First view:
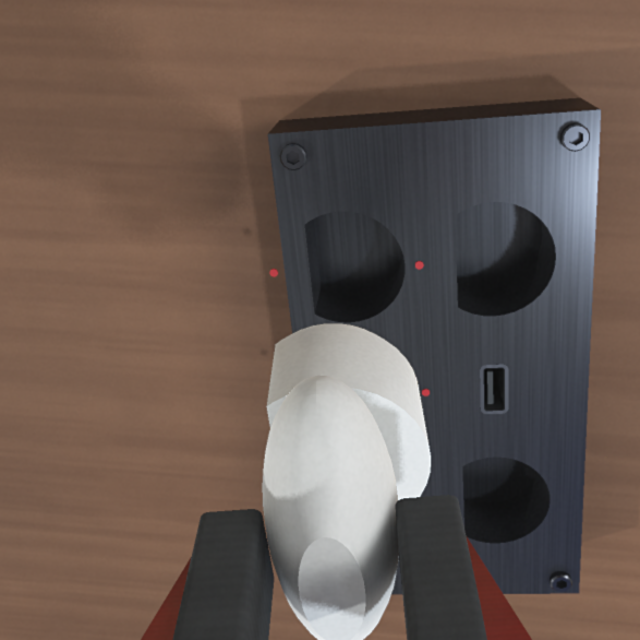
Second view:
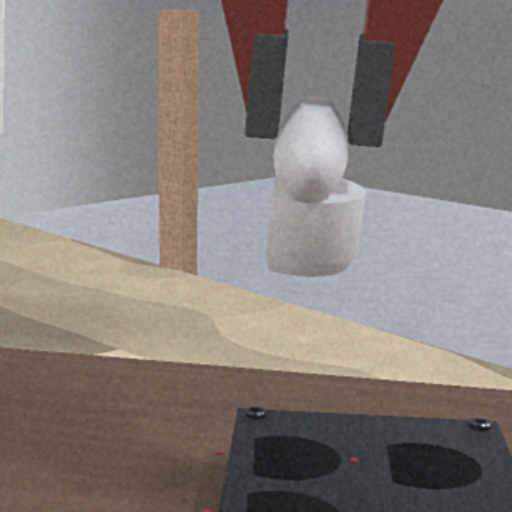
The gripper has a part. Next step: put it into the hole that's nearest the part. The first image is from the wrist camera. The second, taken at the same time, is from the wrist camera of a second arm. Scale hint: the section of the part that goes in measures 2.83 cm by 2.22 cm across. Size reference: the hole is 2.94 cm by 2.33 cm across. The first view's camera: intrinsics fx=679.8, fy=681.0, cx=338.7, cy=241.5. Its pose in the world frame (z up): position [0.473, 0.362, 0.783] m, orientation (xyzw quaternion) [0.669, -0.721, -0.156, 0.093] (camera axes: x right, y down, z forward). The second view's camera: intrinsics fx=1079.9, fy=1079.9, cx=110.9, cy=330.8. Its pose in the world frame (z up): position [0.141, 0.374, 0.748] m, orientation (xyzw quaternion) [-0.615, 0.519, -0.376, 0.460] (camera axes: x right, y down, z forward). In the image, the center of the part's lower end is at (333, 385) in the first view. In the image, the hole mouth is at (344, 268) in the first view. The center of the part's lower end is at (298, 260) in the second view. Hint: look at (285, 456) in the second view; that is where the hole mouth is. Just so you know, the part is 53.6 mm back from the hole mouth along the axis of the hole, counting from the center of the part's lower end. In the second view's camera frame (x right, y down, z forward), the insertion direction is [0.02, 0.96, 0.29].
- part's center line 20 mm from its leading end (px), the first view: (332, 471)
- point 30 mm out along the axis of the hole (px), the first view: (334, 325)
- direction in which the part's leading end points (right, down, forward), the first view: [0.00, -0.43, 0.90]
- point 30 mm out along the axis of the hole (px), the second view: (288, 349)
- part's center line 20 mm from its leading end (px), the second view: (307, 182)
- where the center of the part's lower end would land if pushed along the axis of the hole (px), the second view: (291, 455)
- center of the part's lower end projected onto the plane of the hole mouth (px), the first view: (351, 264)
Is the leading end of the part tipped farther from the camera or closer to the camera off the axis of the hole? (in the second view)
farther
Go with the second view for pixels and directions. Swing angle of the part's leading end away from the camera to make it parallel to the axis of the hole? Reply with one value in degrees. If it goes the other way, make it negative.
-5
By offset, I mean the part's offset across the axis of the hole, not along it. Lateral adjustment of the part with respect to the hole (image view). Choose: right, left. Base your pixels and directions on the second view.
Left
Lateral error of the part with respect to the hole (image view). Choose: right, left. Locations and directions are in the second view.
Right
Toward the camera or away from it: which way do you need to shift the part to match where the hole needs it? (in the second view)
Toward
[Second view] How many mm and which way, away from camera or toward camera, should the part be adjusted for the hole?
1 mm toward the camera.
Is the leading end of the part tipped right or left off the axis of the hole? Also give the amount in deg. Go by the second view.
4° left
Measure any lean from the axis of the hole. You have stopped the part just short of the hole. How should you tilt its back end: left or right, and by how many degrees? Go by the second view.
Left, 4°
